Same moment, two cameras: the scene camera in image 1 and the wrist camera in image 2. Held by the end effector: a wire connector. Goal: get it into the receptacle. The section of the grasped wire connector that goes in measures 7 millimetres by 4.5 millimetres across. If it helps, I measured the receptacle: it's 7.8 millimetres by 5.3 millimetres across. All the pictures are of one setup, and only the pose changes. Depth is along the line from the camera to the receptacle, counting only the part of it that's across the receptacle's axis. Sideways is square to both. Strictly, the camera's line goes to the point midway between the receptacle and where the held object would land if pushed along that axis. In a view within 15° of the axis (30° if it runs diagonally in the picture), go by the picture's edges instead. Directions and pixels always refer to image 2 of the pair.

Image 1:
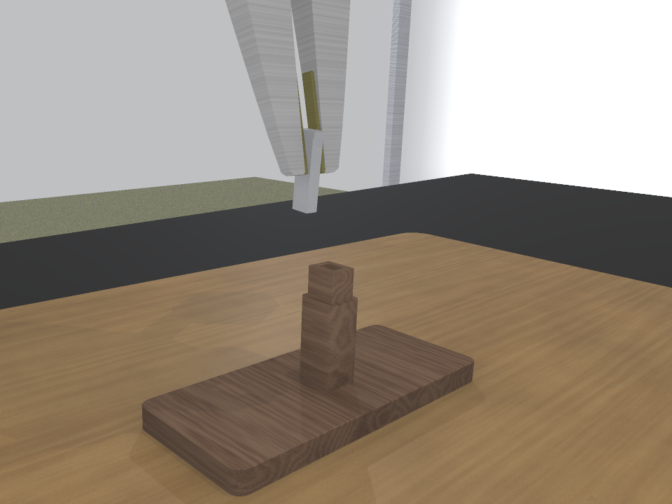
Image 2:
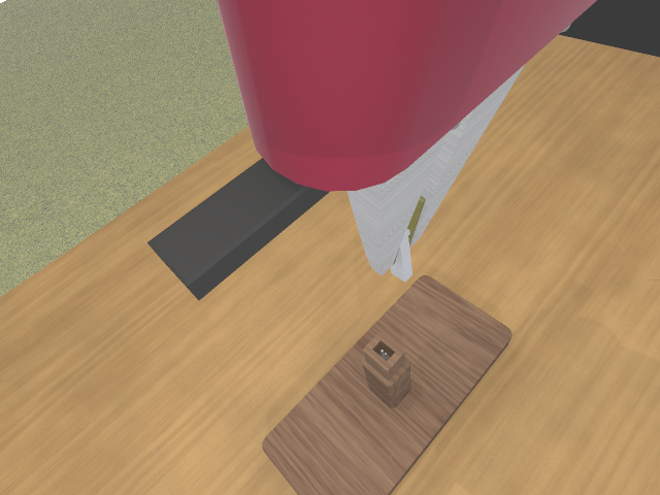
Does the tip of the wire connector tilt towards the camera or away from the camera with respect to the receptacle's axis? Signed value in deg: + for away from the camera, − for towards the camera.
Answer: -2.6
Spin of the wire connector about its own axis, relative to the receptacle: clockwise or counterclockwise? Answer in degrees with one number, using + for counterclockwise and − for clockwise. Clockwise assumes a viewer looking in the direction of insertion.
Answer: 0.0
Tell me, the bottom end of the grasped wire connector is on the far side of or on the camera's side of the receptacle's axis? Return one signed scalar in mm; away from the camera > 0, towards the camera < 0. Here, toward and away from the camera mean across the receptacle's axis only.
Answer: 21
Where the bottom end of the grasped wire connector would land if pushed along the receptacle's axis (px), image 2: (403, 304)

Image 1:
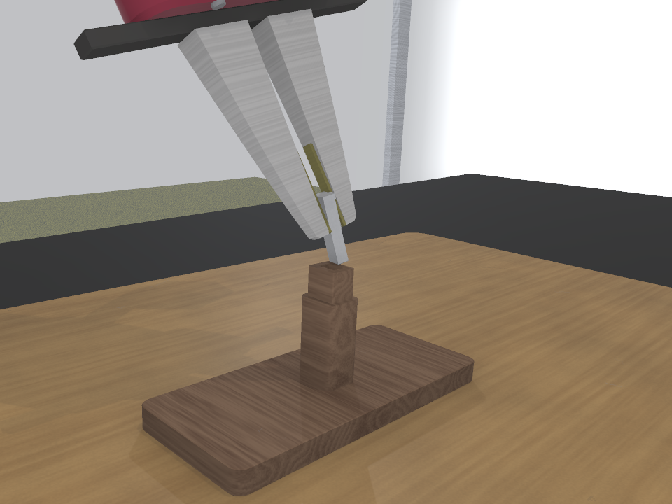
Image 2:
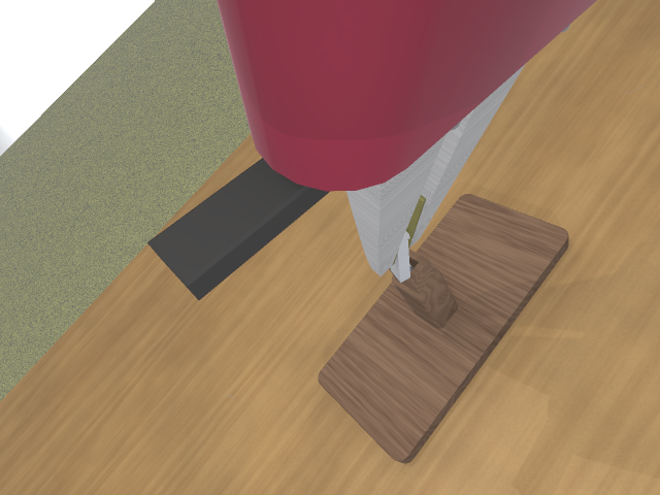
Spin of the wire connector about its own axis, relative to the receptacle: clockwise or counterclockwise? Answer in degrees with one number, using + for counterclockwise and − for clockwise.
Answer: -16.2
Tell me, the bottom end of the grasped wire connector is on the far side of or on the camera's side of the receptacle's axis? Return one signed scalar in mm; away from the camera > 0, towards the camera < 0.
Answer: -4
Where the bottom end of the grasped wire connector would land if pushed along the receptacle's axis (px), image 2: (401, 275)

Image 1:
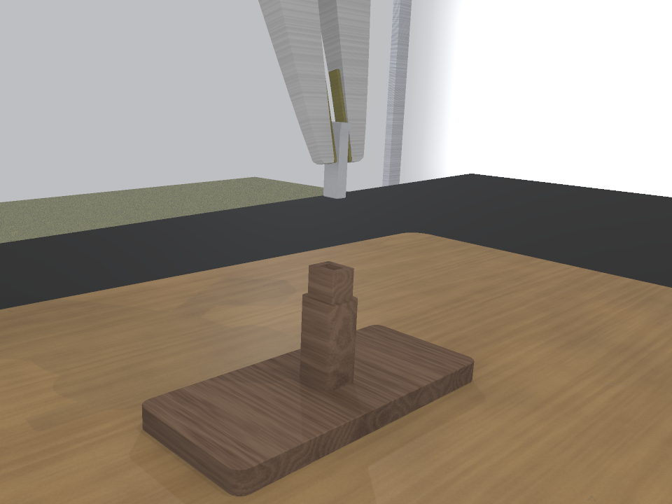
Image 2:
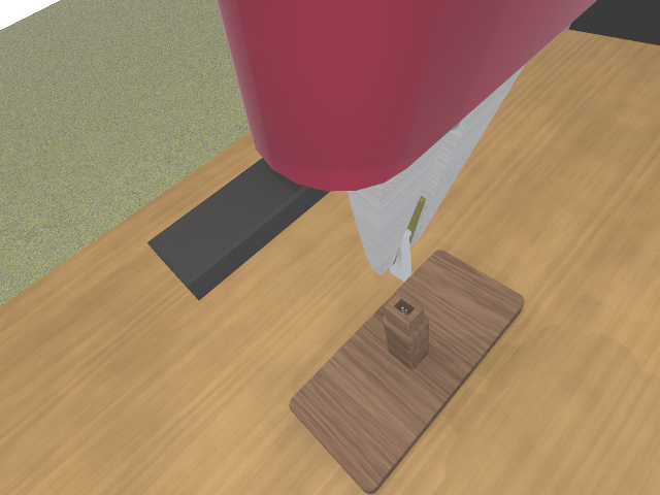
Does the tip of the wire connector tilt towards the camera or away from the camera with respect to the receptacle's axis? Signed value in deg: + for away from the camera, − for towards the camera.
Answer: 0.0
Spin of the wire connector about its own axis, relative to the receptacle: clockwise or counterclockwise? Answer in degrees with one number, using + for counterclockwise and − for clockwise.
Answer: 0.0
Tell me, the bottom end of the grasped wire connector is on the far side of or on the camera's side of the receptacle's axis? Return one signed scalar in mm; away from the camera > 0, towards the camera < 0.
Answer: 0
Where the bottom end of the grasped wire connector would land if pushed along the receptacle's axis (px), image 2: (404, 307)

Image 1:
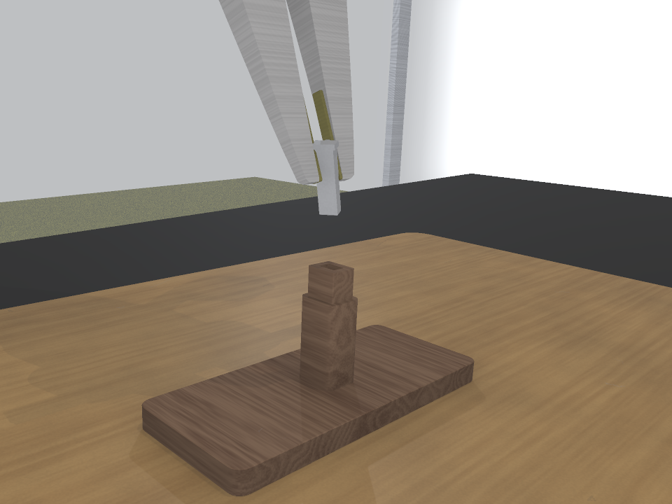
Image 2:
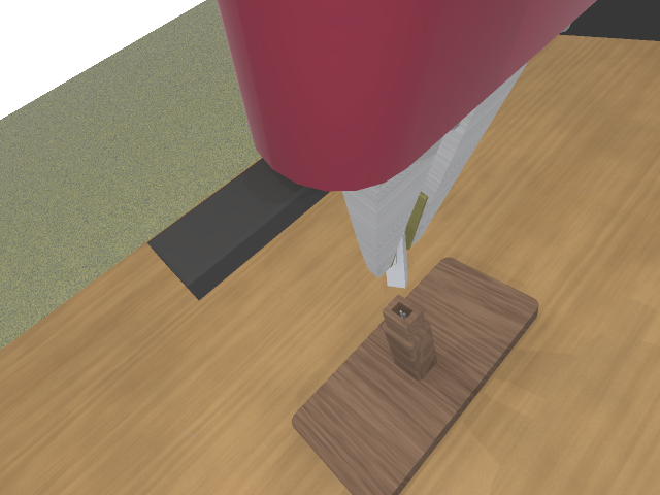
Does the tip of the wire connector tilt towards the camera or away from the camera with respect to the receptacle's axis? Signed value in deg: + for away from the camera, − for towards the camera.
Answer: -11.3
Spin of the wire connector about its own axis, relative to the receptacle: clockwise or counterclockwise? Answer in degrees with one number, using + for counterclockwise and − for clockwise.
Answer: 28.0
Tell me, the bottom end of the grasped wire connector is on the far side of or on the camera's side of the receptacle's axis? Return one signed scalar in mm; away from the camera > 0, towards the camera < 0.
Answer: -1
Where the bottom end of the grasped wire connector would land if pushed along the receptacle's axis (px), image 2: (405, 312)
